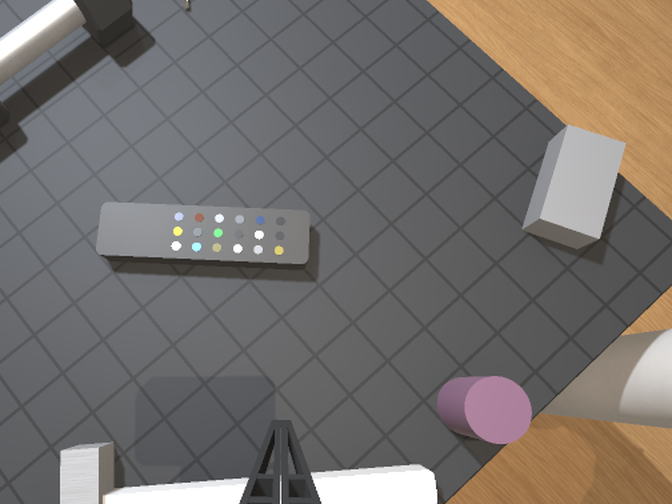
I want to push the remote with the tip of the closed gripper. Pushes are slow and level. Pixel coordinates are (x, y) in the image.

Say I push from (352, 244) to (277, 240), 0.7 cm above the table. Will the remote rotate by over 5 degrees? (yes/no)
no
